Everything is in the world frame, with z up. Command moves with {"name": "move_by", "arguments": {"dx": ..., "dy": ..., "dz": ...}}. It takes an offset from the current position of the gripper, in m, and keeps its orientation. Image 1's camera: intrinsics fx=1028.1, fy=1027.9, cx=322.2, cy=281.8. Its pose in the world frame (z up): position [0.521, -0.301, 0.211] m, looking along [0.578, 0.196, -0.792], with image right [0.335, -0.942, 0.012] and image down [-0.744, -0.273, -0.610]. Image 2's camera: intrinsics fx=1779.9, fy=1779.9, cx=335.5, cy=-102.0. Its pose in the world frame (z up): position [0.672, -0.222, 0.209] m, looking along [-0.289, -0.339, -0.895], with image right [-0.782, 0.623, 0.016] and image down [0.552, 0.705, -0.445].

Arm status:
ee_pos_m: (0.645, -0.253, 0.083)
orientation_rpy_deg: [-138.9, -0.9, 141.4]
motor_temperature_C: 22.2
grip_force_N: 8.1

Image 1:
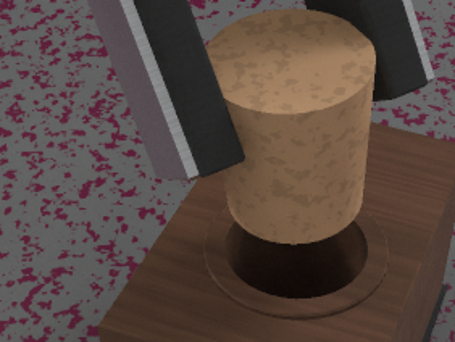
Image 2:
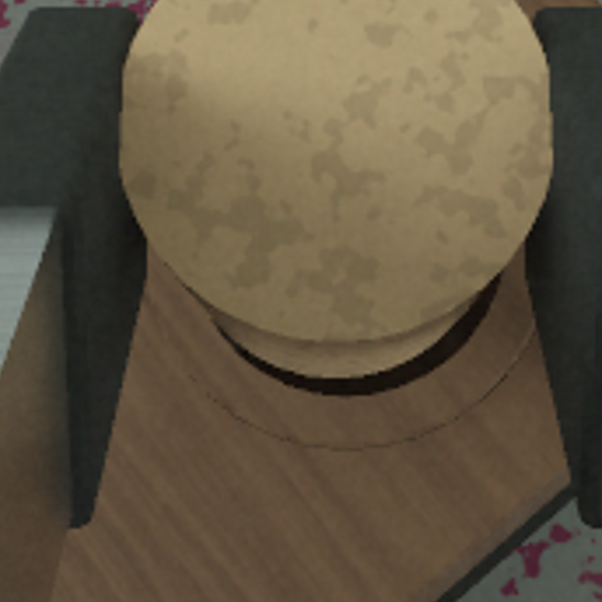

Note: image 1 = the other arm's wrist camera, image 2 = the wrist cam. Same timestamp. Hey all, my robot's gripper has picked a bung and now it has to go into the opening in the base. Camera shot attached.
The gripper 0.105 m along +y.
{"name": "move_by", "arguments": {"dx": 0.000, "dy": 0.105, "dz": 0.000}}
